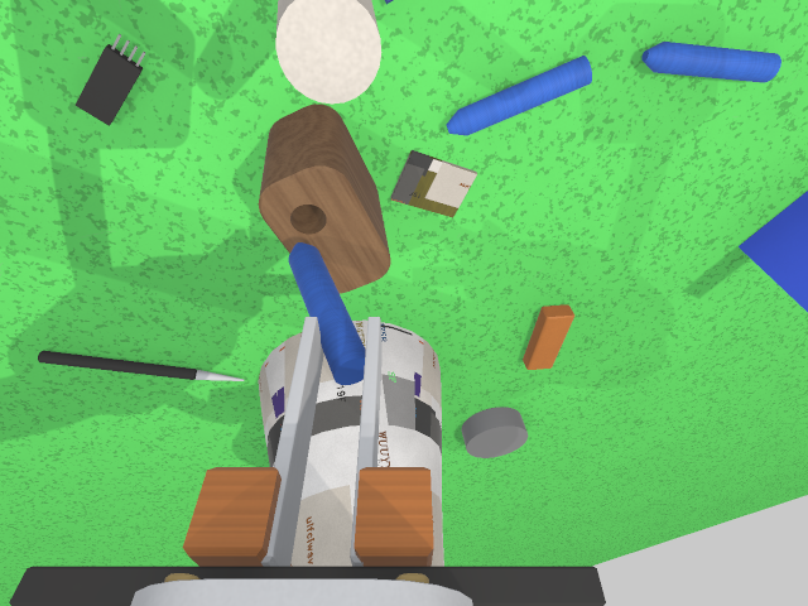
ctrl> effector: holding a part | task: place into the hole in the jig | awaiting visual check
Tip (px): [299, 246]
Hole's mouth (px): [308, 219]
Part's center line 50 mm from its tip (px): [346, 356]
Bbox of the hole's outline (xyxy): [290, 204, 326, 234]
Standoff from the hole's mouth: 4 mm
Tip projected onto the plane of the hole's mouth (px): [299, 239]
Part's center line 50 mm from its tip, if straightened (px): [296, 366]
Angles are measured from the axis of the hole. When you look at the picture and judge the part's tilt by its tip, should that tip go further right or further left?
The tip should go further right.
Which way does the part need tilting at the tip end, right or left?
Right
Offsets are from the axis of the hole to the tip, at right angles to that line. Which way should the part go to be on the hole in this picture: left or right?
right
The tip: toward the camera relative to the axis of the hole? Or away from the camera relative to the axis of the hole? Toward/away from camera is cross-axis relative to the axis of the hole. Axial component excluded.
Away
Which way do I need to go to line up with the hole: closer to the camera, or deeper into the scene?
Closer to the camera.
